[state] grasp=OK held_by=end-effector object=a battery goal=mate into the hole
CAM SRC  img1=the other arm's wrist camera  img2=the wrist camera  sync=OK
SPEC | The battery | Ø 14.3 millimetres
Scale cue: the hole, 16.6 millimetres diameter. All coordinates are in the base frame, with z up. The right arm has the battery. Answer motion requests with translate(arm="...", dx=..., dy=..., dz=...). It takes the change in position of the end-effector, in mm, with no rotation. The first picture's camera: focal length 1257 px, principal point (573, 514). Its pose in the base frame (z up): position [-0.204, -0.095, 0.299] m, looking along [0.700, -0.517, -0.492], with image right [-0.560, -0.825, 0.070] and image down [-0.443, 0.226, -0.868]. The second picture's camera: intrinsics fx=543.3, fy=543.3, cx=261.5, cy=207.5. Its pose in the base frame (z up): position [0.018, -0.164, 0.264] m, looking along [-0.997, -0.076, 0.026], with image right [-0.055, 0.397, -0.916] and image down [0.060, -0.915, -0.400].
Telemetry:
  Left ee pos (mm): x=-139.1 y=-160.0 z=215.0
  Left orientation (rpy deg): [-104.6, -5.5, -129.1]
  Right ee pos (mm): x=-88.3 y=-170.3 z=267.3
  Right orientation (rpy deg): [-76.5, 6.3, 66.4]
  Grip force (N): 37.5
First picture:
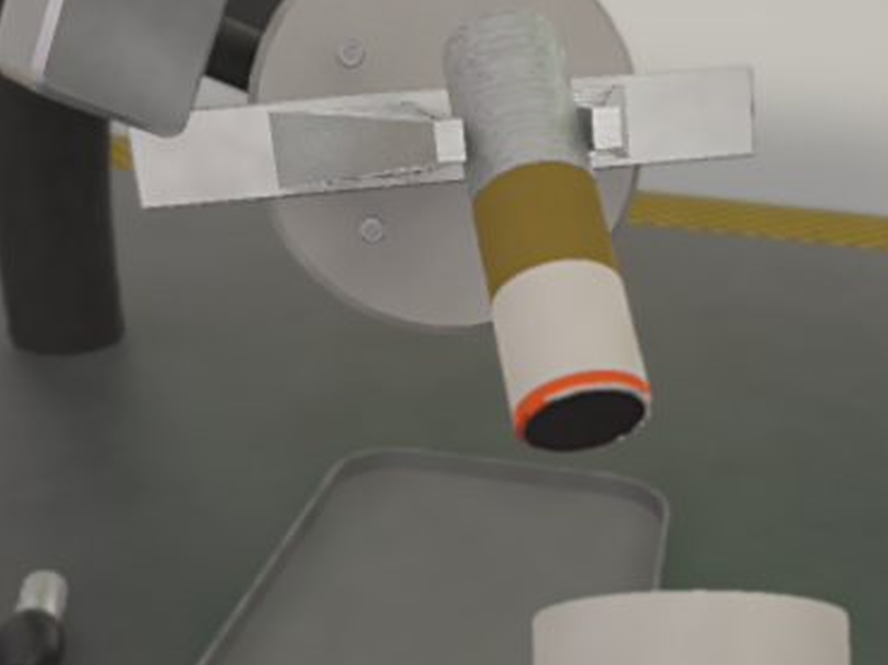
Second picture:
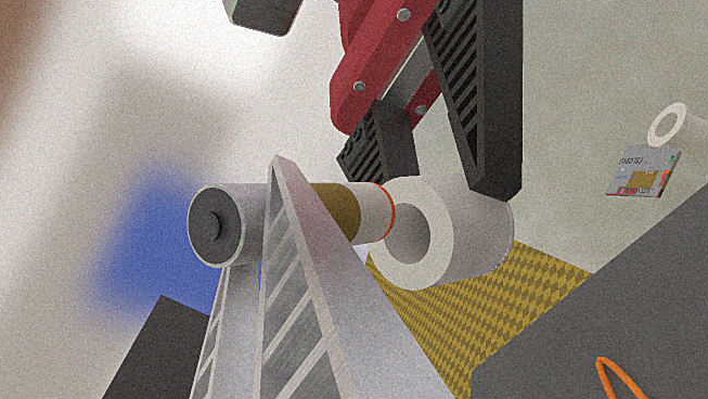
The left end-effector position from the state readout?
x=-139.1 y=-160.0 z=215.0
